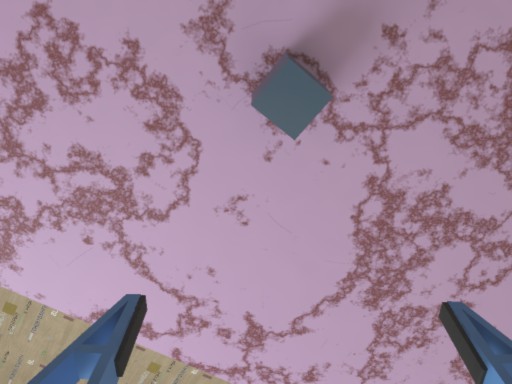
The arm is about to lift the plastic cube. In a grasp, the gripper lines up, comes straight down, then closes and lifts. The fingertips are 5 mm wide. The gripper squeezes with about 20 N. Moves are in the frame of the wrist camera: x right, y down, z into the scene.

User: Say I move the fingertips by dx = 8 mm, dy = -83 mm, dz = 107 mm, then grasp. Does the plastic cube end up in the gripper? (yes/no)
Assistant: yes
